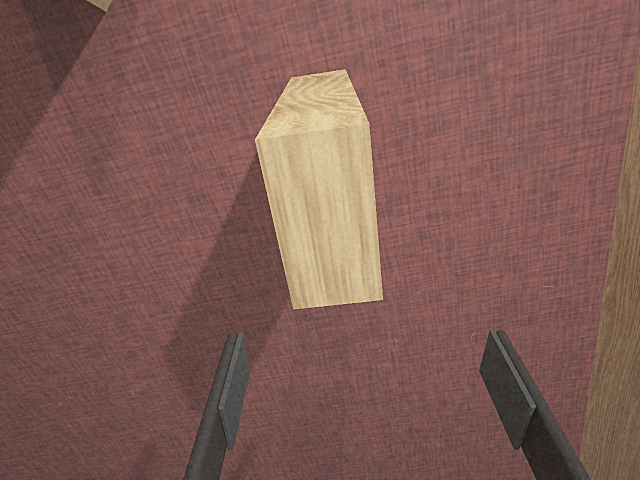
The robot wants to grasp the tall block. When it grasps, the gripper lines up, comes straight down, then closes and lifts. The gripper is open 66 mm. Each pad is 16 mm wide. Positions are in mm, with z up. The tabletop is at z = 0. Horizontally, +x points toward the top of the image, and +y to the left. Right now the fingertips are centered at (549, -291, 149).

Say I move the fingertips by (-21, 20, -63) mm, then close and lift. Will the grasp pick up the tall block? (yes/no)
no

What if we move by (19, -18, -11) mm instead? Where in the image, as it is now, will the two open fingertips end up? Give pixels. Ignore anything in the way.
(311, 273) and (548, 270)

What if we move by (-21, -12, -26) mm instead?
(296, 341) and (477, 340)

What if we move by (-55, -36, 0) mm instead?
(363, 466) and (554, 465)

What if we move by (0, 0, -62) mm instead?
(272, 241) and (429, 239)
